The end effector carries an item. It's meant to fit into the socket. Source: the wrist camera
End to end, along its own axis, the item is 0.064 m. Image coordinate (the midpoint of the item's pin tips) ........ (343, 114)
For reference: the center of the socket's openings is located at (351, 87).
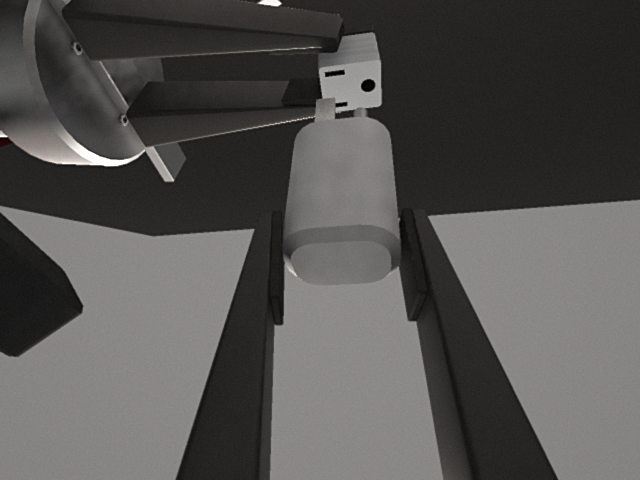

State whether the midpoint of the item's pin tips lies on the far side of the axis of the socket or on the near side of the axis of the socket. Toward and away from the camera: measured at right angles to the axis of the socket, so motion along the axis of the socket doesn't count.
Far side

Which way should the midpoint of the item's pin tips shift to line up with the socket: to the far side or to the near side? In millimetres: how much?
4.3 mm to the near side

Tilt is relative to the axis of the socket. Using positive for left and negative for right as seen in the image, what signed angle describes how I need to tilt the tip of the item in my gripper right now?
3.9°

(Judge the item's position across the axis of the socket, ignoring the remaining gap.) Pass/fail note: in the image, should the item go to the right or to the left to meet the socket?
To the right

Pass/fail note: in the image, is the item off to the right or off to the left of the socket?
Off to the left

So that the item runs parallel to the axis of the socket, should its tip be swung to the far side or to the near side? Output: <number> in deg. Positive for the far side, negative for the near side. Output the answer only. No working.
-3.1

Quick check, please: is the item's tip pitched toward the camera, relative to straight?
No

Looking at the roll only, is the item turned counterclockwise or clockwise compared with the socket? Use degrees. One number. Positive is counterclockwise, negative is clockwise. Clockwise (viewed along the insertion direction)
+1.8
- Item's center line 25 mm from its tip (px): (342, 162)
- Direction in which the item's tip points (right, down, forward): [0.04, -0.78, 0.63]
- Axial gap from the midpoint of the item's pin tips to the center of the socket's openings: 8.1 mm
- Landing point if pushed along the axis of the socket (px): (341, 99)
